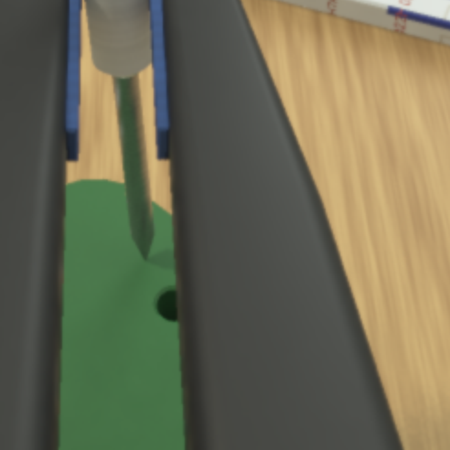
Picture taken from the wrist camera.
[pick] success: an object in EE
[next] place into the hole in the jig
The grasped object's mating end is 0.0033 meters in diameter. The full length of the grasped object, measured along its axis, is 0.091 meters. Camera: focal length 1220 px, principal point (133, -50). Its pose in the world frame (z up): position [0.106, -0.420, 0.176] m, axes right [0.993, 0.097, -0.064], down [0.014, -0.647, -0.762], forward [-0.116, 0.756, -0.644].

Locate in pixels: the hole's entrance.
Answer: (174, 303)
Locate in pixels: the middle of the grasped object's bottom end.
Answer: (145, 258)
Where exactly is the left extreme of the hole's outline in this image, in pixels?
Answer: (156, 305)
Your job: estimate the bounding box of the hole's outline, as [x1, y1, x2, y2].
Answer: [156, 287, 193, 319]
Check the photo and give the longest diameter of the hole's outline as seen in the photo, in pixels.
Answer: 37 px
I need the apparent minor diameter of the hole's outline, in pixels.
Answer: 32 px
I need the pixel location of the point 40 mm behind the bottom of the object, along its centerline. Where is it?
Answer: (119, 21)
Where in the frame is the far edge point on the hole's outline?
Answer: (173, 287)
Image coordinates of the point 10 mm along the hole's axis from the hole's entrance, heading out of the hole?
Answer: (171, 257)
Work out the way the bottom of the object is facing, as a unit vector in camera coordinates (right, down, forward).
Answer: [0.08, 0.84, 0.54]
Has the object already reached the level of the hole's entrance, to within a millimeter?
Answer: yes
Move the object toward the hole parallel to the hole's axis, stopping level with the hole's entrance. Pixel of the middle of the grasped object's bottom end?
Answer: (145, 259)
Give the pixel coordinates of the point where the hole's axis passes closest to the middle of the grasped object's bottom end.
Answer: (174, 302)
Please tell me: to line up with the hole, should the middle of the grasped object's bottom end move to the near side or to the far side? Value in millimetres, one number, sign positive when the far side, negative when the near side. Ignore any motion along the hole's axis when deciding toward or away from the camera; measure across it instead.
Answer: -7.3
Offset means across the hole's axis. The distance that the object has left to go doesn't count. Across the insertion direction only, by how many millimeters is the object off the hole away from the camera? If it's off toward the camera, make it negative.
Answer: +7.3 mm
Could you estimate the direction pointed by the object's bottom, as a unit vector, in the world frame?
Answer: [0.03, -0.13, -0.99]
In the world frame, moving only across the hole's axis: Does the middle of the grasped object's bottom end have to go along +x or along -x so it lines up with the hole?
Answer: +x
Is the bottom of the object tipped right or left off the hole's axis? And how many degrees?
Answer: right, 1°
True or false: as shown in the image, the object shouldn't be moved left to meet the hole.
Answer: True
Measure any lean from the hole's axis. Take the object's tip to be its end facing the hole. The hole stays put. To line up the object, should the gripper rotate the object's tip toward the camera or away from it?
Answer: Rotate the tip 8° away from the camera.
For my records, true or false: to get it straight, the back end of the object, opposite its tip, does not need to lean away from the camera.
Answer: True
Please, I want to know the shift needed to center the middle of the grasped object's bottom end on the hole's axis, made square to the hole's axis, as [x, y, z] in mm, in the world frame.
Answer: [4.5, -6.6, 0.0]
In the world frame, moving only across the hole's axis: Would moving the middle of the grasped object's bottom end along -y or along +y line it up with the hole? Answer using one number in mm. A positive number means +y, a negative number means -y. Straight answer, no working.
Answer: -6.6
